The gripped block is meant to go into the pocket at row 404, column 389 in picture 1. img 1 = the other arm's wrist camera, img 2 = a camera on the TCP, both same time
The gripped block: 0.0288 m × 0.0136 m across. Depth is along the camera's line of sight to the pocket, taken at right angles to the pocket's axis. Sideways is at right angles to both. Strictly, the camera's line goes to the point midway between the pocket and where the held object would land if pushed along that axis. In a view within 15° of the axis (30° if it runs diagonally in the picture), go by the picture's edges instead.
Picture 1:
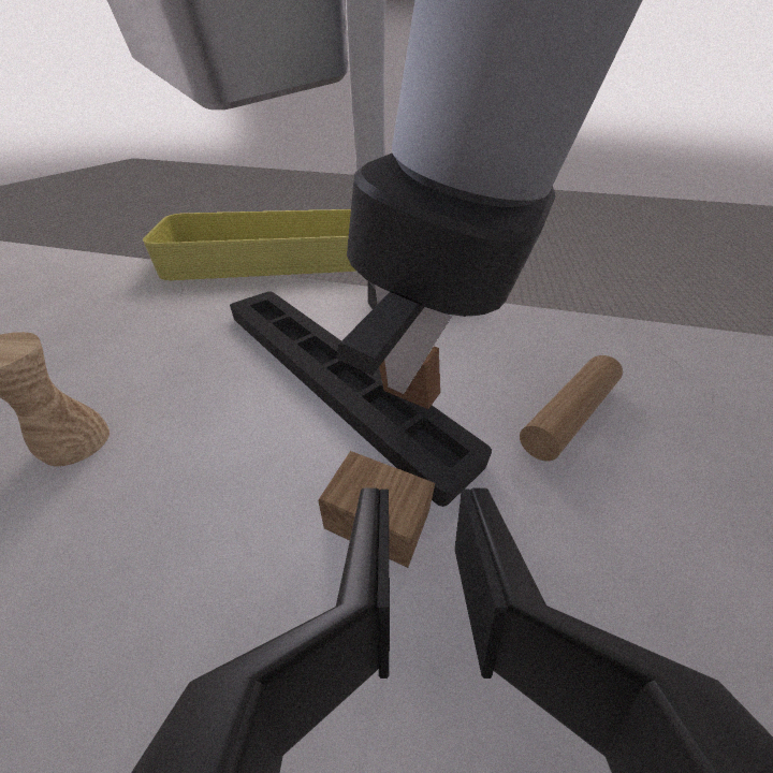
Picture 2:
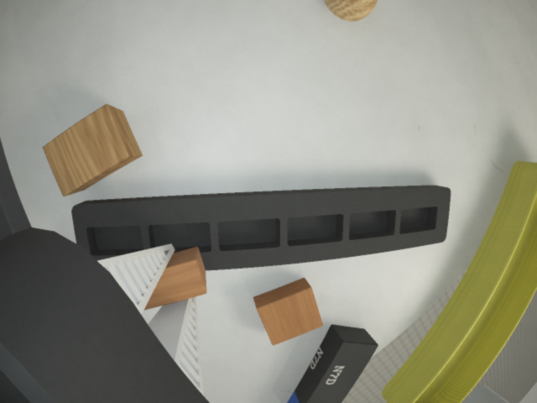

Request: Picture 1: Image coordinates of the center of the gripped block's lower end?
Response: (411, 391)
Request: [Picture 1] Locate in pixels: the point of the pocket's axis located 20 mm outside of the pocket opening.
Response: (390, 376)
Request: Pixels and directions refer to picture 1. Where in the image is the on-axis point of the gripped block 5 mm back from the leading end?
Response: (411, 385)
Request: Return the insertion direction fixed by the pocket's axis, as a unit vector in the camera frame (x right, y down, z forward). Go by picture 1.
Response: [-0.02, 0.75, 0.67]
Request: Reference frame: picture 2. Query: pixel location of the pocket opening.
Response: (179, 238)
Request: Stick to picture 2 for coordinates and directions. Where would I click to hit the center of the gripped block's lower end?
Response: (173, 267)
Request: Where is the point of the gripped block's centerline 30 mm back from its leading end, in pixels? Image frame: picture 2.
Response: (165, 285)
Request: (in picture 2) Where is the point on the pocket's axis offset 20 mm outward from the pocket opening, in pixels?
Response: (173, 253)
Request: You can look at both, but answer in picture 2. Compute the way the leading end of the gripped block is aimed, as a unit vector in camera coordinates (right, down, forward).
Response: [-0.23, 0.01, 0.97]
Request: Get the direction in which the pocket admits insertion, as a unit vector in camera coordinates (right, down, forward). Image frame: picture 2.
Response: [-0.18, -0.17, 0.97]
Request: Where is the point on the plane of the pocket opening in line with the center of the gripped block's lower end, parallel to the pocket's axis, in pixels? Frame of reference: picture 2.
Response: (174, 264)
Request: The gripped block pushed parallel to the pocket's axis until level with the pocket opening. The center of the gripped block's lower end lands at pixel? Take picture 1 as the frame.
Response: (411, 397)
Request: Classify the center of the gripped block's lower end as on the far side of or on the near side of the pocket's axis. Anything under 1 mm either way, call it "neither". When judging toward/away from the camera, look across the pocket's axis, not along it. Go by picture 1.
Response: far side
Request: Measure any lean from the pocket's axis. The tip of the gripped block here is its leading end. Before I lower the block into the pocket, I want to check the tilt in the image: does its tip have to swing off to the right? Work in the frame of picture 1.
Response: No
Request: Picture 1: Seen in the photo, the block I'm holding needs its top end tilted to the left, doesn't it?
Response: No
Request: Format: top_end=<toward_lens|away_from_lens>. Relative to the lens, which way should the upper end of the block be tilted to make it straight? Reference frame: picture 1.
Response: top_end=away_from_lens
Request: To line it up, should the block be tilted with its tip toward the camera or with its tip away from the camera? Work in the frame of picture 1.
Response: Tilt it 5° with its tip toward the camera.
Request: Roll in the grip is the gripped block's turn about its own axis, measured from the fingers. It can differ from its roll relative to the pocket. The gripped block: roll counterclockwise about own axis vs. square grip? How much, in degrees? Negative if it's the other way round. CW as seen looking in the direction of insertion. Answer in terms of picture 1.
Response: -10
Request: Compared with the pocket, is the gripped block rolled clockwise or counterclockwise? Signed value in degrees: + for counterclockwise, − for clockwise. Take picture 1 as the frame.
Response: +12
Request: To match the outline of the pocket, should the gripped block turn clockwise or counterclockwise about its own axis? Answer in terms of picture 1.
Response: clockwise
